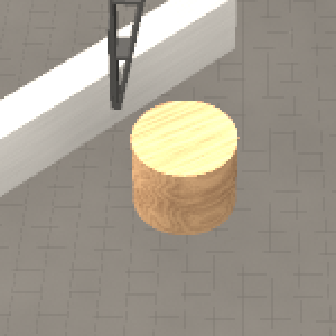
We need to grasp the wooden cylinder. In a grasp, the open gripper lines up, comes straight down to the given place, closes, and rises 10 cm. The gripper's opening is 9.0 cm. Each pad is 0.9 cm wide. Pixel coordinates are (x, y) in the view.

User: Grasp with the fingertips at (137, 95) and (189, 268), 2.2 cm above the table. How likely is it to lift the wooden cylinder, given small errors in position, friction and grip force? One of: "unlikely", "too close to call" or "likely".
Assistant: too close to call
